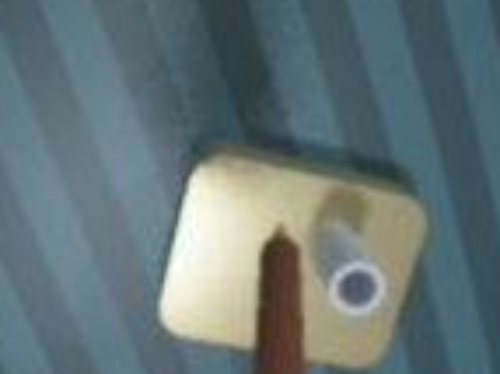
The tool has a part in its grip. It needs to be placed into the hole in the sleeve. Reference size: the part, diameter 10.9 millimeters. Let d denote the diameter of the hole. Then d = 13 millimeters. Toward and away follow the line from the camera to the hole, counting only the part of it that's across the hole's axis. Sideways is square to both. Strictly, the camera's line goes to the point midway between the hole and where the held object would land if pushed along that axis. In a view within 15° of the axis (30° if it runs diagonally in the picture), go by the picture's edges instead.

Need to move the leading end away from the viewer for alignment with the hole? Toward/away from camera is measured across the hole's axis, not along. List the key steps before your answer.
Leading end at (280,223), hole at (357,289)
Gap along the axis ≈ 11.0 mm
Pushed straight in, it lands at (274,212)
Its miss has a component of 107.3 px toward the viewer
Scale that way ≈ 3.05 px/mm
Offset = 107.3 / 3.05 = 35.2 mm
=> yes

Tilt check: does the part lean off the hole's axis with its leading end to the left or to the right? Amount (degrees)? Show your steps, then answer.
Leading end at (280,223)
50 mm back along its center line: (279,301)
If it were straight, that would be at (311,287)
The difference has a component of 34.8 px to the left
At about 4.24 px/mm, that's 34.8 / 4.24 = 8.2 mm
Its rear end leans asin(8.2 / 50) = 9° that way, so its leading end points to the right
=> 9° right

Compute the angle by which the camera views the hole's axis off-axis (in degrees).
25

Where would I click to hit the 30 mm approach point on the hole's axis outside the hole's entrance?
(380,328)

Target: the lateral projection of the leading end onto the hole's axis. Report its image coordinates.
(365,302)
